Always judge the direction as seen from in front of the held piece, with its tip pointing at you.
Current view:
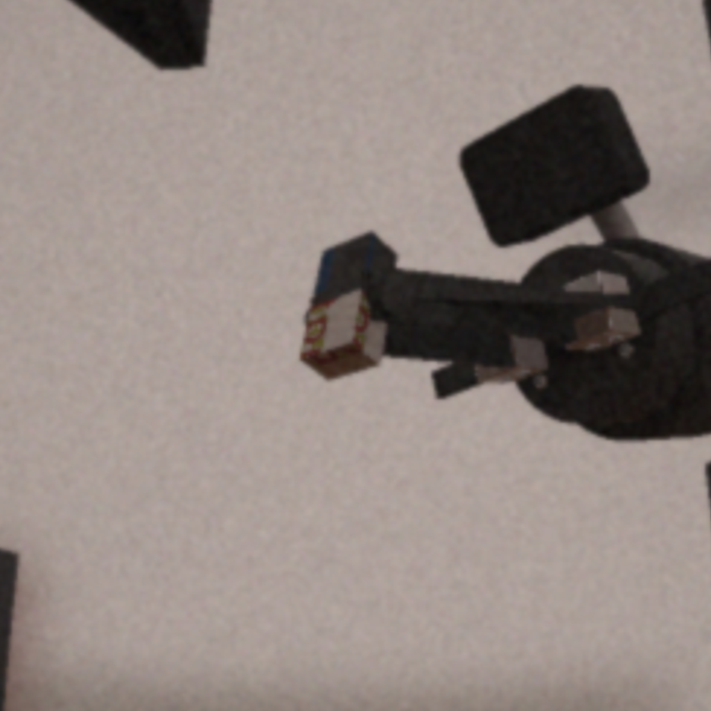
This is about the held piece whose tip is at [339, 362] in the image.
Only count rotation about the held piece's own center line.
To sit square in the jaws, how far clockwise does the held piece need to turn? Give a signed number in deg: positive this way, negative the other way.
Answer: -7.7
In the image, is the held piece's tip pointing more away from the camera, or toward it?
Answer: toward
